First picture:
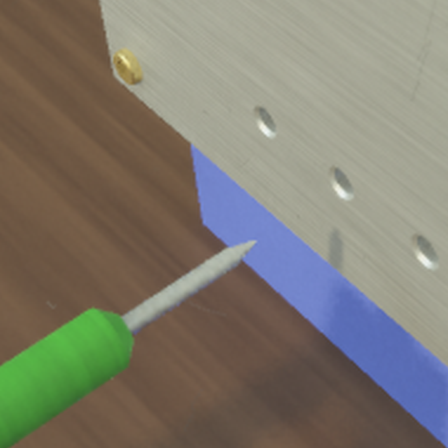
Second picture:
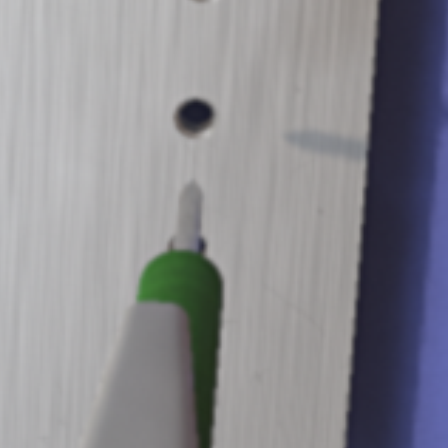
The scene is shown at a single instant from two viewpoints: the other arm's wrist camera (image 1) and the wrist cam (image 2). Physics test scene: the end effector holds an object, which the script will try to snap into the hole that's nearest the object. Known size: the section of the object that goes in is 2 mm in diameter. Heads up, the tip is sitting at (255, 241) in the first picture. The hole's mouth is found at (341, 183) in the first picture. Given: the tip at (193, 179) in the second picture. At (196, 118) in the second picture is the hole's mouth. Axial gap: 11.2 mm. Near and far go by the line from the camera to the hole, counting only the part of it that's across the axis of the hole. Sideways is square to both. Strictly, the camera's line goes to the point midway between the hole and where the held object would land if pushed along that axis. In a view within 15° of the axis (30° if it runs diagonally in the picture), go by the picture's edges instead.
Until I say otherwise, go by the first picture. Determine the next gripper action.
It's lined up and straight, so slide it straight in.
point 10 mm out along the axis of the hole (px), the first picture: (265, 233)
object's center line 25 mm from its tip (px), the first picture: (36, 385)
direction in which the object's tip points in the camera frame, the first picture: [0.72, -0.42, 0.55]
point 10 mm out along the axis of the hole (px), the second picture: (190, 171)
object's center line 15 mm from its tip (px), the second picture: (183, 272)
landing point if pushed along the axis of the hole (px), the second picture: (200, 119)
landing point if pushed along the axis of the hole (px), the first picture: (340, 185)
